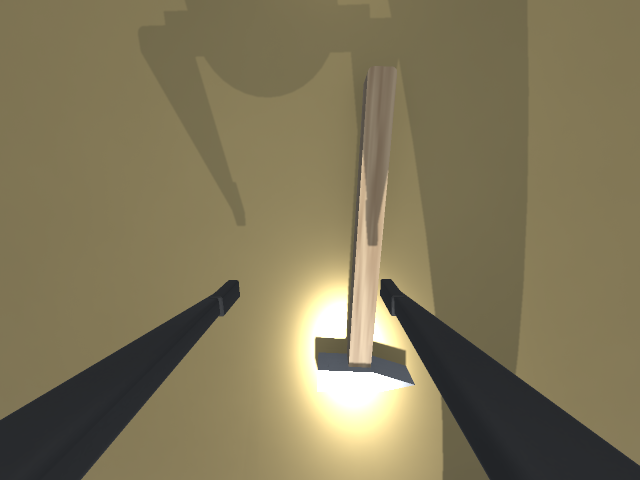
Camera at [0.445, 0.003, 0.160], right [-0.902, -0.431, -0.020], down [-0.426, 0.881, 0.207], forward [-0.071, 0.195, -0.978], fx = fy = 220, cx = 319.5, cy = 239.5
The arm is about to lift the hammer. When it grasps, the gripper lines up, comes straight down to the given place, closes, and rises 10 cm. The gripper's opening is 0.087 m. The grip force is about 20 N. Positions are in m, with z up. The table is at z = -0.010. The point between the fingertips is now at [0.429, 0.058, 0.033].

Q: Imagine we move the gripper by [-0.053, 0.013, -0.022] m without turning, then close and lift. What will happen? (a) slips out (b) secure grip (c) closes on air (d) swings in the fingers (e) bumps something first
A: c
